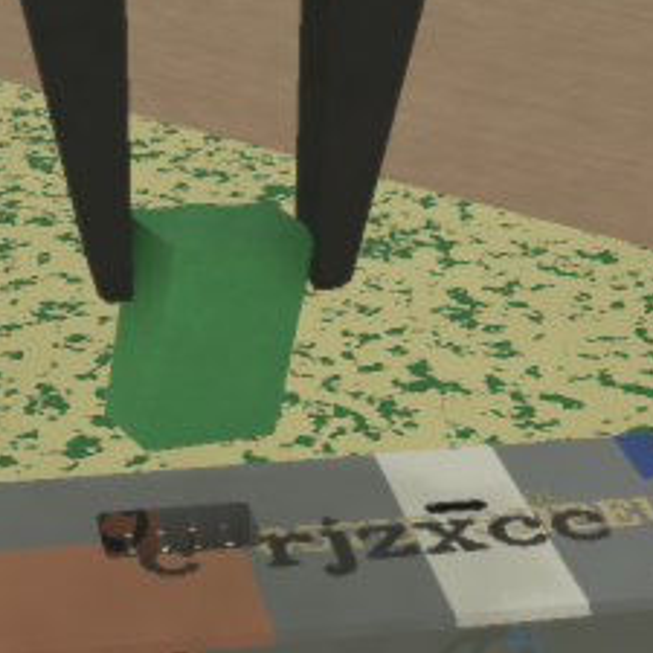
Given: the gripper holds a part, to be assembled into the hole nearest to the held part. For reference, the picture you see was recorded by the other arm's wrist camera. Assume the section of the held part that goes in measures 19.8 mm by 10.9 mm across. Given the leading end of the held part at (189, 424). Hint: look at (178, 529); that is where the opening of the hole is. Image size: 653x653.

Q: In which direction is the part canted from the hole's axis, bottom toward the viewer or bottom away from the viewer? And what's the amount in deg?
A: toward, 2 deg
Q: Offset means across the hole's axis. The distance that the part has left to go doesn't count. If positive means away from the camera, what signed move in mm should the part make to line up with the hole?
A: -3.0 mm
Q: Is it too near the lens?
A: No
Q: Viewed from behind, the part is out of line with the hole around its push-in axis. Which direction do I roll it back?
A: Clockwise
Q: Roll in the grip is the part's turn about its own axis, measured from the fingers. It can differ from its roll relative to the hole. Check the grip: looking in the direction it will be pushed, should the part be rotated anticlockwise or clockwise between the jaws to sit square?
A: It should be rotated clockwise between the jaws.
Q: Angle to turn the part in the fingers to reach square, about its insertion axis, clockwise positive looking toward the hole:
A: +23°
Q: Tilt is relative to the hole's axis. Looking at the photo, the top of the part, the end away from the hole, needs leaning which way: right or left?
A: left
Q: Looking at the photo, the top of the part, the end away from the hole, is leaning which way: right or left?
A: right
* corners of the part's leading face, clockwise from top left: (100, 413), (230, 397), (278, 435), (145, 454)
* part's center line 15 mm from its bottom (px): (210, 311)
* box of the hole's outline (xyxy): [94, 501, 265, 559]
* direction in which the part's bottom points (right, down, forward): [-0.18, 0.79, 0.59]
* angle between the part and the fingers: 10 deg
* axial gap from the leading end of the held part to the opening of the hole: 13.3 mm
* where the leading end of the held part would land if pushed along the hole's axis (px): (189, 517)
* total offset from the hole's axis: 3.3 mm
